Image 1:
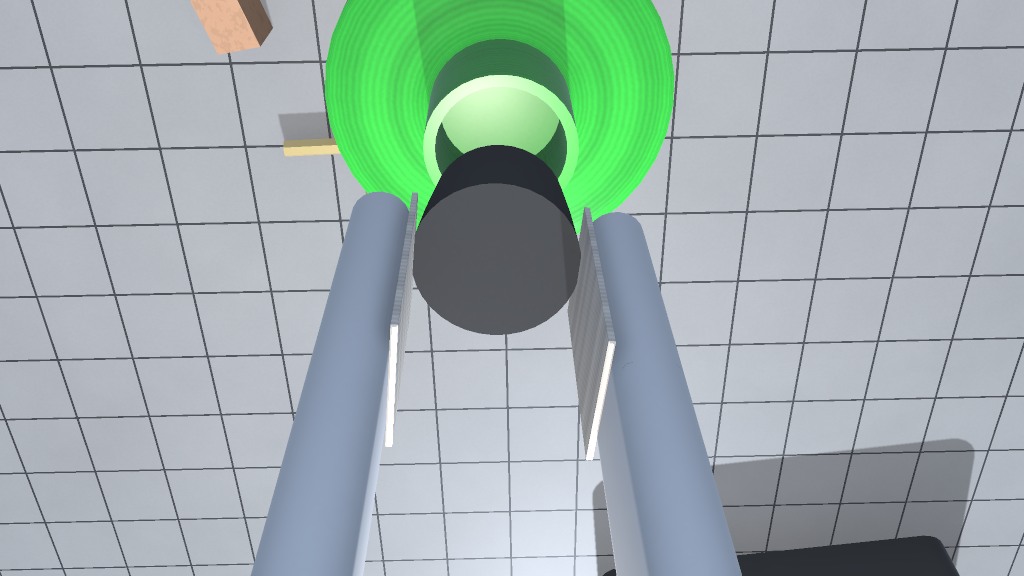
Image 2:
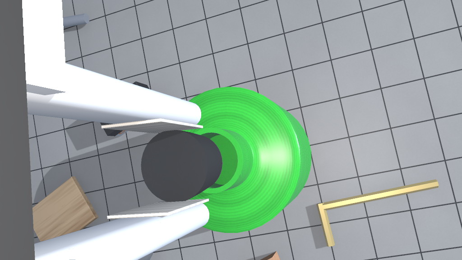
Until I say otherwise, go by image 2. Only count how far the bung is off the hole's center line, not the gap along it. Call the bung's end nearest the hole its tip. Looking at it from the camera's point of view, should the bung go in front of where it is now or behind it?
behind
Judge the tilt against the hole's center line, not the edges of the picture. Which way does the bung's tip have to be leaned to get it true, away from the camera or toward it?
Away
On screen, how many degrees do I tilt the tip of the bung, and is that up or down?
1.9°, down
